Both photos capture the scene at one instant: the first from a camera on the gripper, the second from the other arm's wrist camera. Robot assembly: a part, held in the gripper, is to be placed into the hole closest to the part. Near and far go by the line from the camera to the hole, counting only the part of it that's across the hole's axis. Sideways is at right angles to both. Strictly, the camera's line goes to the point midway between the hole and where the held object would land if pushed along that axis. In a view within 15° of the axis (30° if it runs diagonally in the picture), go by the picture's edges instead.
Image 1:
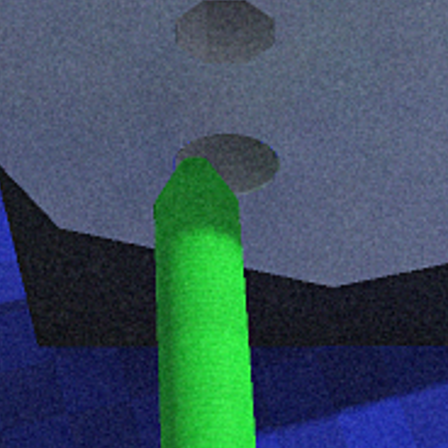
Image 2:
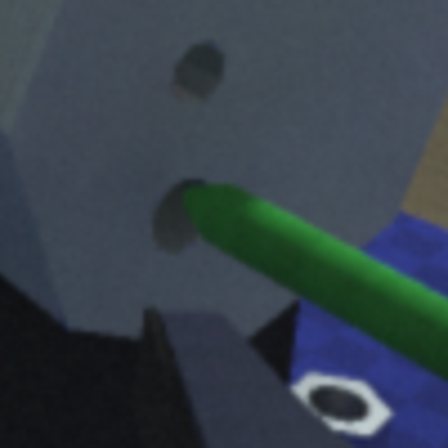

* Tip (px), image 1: (194, 166)
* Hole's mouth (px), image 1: (226, 166)
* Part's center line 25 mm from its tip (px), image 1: (205, 394)
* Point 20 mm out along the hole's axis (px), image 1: (225, 339)
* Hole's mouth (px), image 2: (182, 216)
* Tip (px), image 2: (191, 197)
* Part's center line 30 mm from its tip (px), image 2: (385, 305)
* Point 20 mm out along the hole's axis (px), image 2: (296, 292)
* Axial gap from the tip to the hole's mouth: 4 mm
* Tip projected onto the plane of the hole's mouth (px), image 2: (169, 183)
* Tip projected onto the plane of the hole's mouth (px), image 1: (195, 132)

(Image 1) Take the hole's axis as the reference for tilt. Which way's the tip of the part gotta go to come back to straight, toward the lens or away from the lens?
Toward

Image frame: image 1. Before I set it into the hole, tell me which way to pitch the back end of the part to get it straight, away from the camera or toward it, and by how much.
Away from the camera by 2°

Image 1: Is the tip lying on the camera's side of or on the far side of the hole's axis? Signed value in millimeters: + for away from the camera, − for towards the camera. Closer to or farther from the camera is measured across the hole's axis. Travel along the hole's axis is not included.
-6

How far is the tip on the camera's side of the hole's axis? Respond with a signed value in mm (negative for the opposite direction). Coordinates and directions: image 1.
6

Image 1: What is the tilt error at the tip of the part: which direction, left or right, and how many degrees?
Left, 3°

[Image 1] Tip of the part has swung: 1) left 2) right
1

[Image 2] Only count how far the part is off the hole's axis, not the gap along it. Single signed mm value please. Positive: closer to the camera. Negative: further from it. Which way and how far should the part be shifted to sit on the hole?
-6

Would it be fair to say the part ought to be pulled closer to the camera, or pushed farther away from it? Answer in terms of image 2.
pushed
